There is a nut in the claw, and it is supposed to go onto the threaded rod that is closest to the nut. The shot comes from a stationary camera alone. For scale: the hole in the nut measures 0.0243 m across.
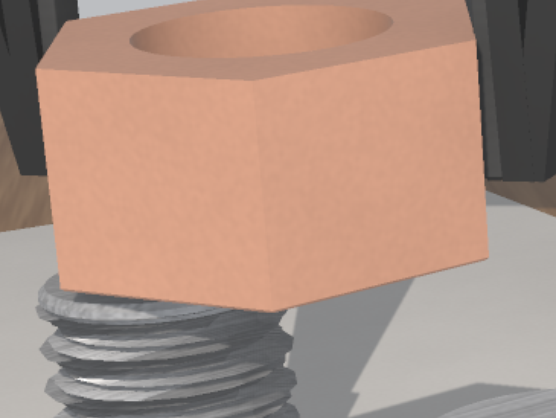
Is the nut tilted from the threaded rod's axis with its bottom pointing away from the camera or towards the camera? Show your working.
If it were straight, the nut would be seen about 77° from end-on
It's seen about 74° from end-on
Its top leans 77 - 74 = 3° towards the camera, so its bottom points away from the camera
So: away

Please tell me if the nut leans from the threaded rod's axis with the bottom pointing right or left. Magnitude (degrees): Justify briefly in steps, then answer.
Bottom at (280, 241)
20 mm back along its center line: (262, 34)
If it were straight, that would be at (261, 32)
The difference has a component of 0.8 px right
At about 10.87 px/mm, that's 0.8 / 10.87 = 0.1 mm
Its top leans asin(0.1 / 20) = 0° that way
So: 0°

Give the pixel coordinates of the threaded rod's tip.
(161, 273)

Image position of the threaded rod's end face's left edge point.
(44, 285)

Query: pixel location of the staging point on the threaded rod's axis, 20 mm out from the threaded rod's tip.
(139, 64)

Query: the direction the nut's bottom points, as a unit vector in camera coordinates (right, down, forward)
[0.05, 0.96, 0.27]

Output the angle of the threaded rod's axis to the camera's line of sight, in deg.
77°

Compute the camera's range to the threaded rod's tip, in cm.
21.7 cm

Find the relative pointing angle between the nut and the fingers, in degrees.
3°

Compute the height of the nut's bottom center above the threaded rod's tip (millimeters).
2.2 mm

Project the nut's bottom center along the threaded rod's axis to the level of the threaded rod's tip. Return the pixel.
(282, 264)

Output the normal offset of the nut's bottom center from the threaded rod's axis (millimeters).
11.5 mm

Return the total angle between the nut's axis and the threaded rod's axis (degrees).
3°
